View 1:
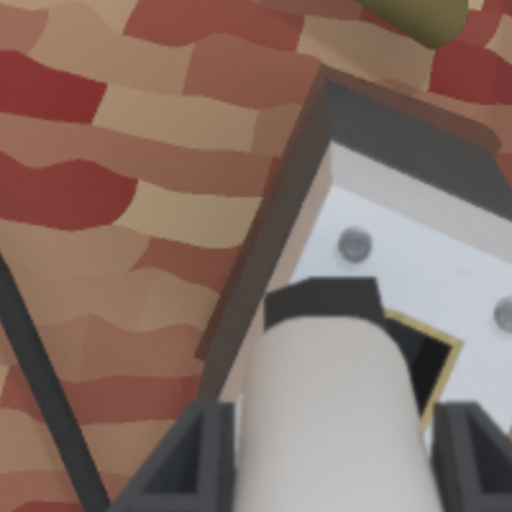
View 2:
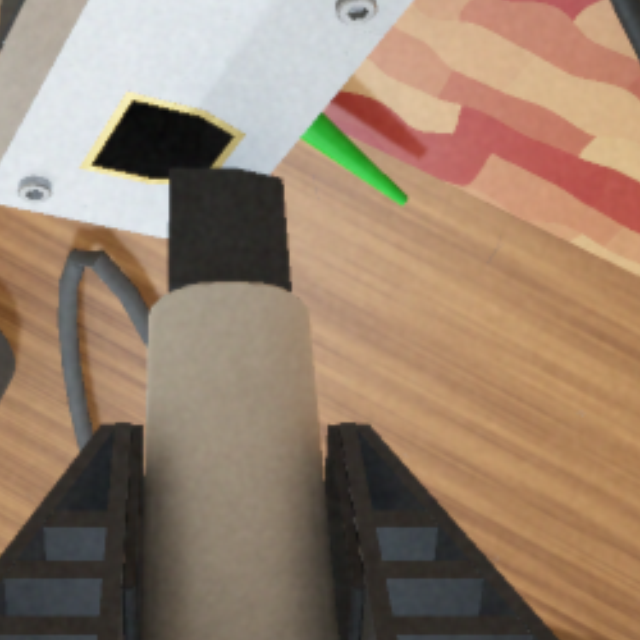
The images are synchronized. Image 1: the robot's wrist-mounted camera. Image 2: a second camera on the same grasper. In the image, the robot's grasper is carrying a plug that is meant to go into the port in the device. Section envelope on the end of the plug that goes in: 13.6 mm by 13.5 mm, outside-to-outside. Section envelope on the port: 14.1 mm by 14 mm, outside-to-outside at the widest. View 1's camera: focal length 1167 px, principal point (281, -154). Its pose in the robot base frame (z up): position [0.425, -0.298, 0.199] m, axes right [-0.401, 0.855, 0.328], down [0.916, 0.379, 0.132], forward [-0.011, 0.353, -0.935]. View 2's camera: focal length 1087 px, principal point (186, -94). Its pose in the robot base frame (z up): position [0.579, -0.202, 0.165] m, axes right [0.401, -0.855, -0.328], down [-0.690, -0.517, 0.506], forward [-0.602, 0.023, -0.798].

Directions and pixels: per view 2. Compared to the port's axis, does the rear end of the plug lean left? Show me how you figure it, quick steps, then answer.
Leading end at (225, 199)
30 mm back along its center line: (233, 452)
If it were straight, that would be at (242, 453)
The difference has a component of 9.5 px left
At about 9.77 px/mm, that's 9.5 / 9.77 = 1.0 mm
Its rear end leans asin(1.0 / 30) = 2° that way, so its leading end points right
Answer: Yes
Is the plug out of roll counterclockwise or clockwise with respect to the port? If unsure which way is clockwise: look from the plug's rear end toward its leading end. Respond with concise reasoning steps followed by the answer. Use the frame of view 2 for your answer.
Across its leading end, its midline runs from (169, 199) to (280, 199)
Matched to the port, that would run from (174, 186) to (274, 212)
So it's rolled about 24° counterclockwise
Answer: Counterclockwise
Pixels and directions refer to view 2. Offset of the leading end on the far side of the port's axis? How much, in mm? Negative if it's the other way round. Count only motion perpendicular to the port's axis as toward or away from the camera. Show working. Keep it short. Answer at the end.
View 2: leading end at (225, 199), port at (165, 145)
View 1: leading end at (320, 331), port at (378, 373)
Let g be the gap along the axis, d the offset away from view 2's camera, and s the offset to the right in view 2
s ≈ 7.0 mm
In view 2 it looks 6.6 mm out along the axis: 0.81 g + 0.58 d - 0.02 s = 6.6
In view 1 it looks -5.3 mm out along the axis: 0.39 g - 0.92 d - 0.08 s = -5.3
Solving: g = 3.6 mm, d = 6.7 mm
Answer: 6.7
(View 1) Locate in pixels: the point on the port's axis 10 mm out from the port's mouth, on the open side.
(383, 410)
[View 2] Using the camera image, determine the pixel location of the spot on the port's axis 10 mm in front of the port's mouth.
(166, 218)
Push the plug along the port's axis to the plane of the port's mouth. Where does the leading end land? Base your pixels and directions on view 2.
(223, 174)
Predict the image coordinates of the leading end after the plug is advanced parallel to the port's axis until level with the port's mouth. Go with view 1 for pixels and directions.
(320, 320)
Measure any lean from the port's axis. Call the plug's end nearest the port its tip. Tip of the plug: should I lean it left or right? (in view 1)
Right.
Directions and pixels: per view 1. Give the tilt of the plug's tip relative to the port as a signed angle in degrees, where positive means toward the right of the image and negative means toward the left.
-2°
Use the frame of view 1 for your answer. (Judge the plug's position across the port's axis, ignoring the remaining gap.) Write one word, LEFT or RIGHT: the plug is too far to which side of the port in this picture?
LEFT
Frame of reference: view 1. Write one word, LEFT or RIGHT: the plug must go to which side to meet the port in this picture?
RIGHT
